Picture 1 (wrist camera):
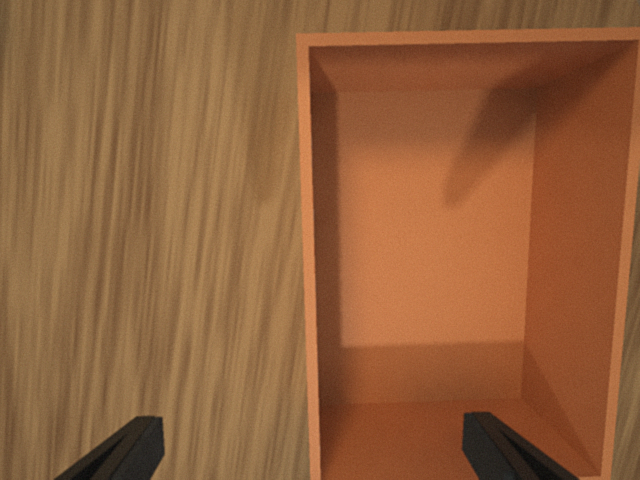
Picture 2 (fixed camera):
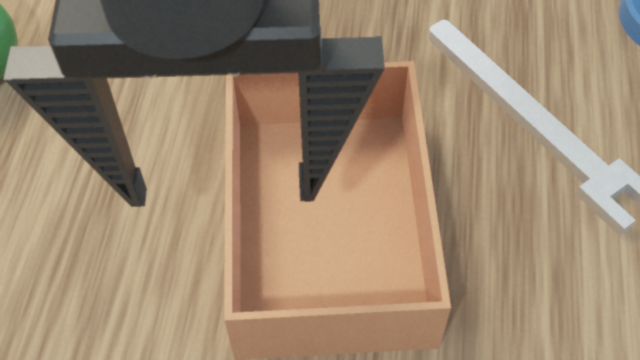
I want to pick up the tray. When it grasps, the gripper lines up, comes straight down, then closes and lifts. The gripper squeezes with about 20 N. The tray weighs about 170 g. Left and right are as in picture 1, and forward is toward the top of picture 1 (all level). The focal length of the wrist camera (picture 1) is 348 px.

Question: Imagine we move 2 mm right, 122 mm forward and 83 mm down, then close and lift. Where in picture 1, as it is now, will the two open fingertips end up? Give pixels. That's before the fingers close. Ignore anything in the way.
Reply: (230, 68) and (405, 69)

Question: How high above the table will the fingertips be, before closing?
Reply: 12 mm

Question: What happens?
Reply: A finger hits the tray on the way in.
